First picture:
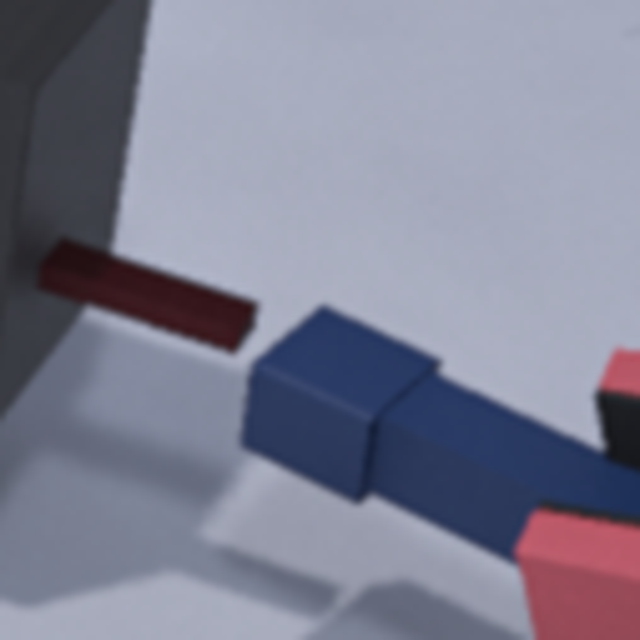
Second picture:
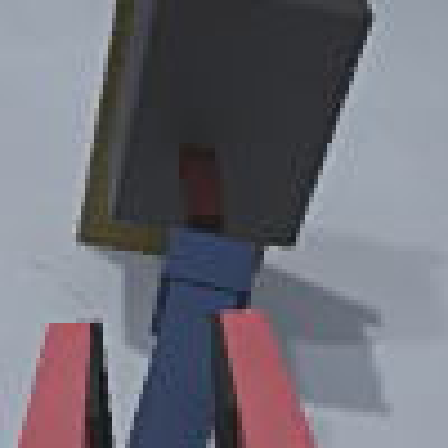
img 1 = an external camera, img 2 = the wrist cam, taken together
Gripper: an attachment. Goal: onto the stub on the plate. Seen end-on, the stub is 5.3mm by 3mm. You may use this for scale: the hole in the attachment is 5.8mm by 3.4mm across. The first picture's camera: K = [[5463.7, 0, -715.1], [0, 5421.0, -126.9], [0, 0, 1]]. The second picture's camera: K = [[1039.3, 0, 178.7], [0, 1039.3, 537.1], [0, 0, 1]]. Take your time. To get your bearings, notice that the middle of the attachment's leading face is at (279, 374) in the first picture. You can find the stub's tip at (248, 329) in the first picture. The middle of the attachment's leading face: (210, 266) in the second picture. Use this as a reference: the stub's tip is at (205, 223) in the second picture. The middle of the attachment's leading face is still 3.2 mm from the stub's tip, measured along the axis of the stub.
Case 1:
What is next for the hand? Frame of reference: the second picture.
Tilt the attachment's rear end 11 deg right and 5 deg to the far side, pivoting on its leading end. Twist it 3 deg clockwise, as seen from its rear end. Move the attachment 5.1 mm to the near side. Then push it straight on.
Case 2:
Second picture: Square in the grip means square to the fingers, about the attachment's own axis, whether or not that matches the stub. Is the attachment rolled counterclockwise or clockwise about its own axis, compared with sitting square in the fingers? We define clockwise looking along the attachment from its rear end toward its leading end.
Clockwise
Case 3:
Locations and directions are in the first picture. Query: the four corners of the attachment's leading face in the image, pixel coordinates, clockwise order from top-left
(248, 361), (323, 299), (310, 387), (236, 450)
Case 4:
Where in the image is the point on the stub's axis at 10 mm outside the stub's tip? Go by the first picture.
(353, 364)
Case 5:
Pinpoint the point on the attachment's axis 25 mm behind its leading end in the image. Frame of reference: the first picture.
(521, 490)
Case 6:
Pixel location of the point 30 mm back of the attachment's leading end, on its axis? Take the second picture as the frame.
(180, 391)
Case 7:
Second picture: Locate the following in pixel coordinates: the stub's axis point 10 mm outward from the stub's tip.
(211, 263)
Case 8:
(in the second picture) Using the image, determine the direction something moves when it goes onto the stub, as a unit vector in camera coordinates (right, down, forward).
[-0.06, -0.75, 0.65]
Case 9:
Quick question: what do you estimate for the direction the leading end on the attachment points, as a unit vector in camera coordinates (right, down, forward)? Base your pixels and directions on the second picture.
[0.15, -0.71, 0.69]
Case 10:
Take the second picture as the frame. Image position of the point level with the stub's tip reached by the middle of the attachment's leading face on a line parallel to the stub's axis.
(209, 253)
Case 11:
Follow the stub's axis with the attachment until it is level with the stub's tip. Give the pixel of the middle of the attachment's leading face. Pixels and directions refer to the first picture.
(246, 363)
